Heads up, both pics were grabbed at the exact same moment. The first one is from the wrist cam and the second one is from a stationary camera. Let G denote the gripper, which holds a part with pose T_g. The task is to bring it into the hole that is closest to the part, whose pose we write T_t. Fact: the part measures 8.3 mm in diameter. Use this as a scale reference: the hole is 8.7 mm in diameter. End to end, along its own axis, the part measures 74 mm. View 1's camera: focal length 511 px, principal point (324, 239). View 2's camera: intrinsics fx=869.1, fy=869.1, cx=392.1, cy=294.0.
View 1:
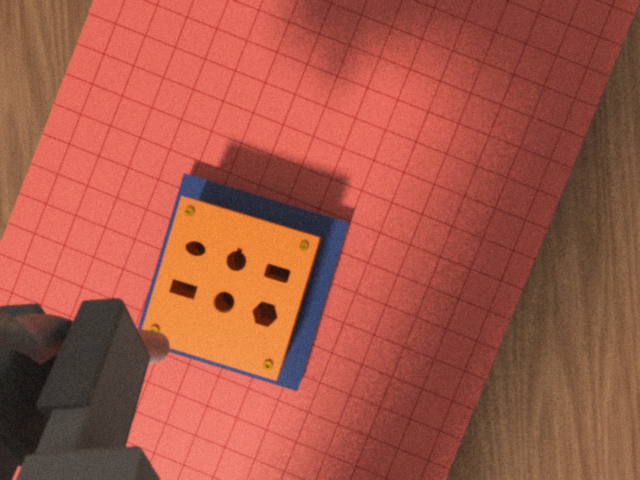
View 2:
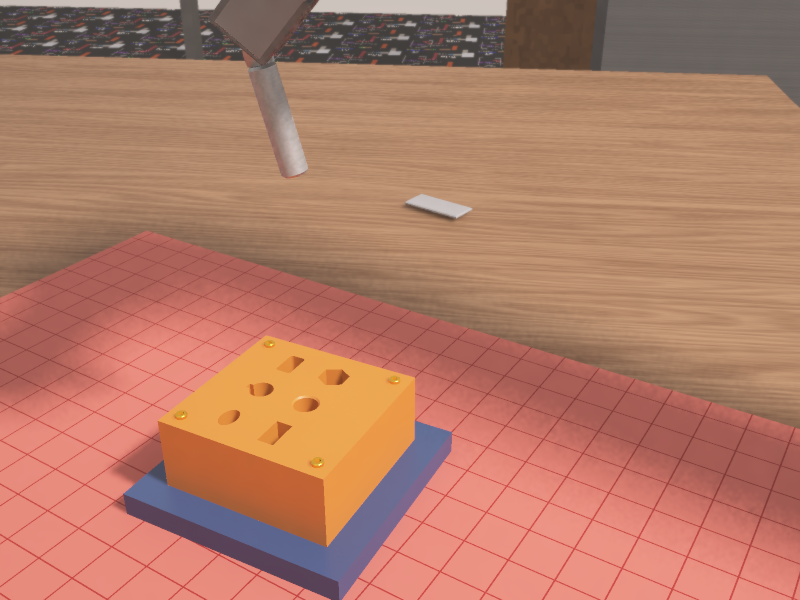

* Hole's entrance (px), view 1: (224, 301)
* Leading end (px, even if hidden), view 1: (155, 347)
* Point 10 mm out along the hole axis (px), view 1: (218, 304)
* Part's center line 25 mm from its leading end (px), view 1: (116, 344)
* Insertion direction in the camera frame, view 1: [0.02, -0.01, 1.00]
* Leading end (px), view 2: (295, 174)
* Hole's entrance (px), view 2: (305, 403)
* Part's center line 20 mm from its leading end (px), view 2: (275, 109)
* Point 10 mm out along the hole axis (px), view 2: (304, 379)
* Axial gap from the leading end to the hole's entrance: 83 mm
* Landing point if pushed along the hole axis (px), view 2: (308, 404)
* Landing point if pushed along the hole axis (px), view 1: (222, 304)

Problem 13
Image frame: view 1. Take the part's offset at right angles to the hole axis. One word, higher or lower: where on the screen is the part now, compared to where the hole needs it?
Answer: lower

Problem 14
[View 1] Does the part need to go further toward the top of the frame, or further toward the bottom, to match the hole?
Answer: Further toward the top

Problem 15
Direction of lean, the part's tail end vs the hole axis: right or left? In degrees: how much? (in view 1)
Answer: 0°

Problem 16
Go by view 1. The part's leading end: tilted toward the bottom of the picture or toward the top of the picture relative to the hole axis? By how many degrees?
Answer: 14° down
